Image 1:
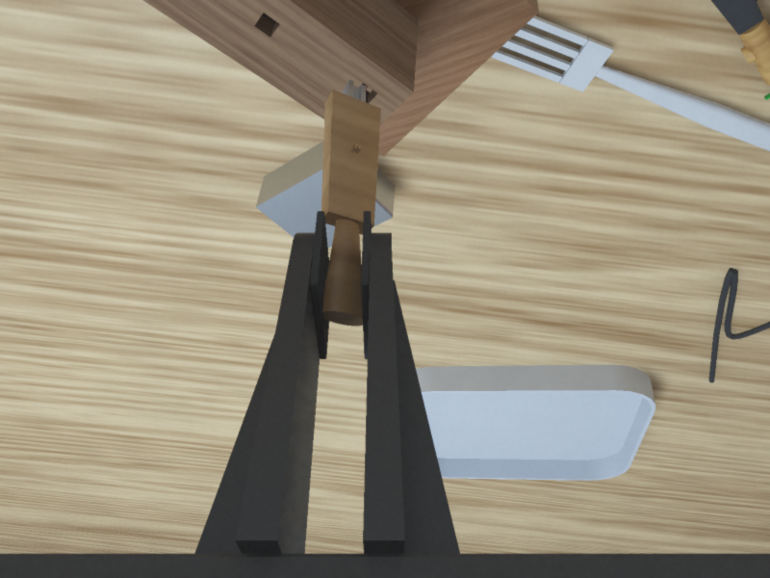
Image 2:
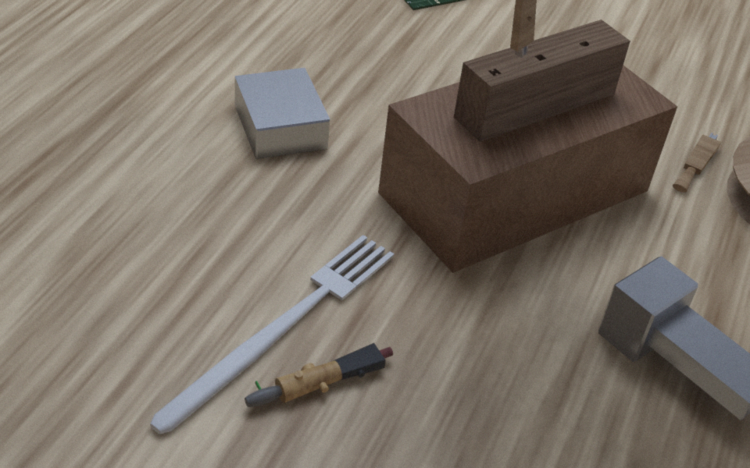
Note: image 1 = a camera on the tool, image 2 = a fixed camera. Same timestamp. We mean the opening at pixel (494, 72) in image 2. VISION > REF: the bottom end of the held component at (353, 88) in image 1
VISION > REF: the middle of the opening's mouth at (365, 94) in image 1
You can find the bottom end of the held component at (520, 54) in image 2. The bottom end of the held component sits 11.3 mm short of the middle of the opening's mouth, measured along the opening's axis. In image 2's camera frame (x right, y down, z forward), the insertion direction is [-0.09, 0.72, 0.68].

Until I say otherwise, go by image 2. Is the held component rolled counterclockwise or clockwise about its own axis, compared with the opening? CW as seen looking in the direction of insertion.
Counterclockwise
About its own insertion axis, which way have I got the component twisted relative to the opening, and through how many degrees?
Counterclockwise, through 11 degrees.
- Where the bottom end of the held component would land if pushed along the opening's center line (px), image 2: (516, 76)
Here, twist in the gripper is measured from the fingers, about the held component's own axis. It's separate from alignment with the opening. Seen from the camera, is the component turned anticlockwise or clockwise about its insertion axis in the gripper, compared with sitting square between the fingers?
Clockwise
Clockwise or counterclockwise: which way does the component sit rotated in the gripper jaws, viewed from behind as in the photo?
Clockwise
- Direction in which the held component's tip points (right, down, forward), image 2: [0.02, 0.71, 0.71]
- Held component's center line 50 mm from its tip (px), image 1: (344, 294)
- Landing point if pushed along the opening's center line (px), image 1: (358, 57)
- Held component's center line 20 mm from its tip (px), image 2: (524, 14)
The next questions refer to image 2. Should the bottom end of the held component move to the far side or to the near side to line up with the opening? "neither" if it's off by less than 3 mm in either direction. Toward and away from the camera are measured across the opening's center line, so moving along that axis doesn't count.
neither
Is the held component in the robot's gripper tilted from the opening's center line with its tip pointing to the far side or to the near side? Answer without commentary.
Far side
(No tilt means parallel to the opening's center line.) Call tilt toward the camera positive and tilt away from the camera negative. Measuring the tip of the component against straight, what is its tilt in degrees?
-3°
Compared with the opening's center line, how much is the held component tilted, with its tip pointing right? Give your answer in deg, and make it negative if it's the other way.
6
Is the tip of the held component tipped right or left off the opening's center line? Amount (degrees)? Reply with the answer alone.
Right, 6°
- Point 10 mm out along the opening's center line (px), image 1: (361, 121)
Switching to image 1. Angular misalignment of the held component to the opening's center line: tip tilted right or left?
Left
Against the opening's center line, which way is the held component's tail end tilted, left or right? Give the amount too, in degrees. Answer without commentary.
Right, 4°
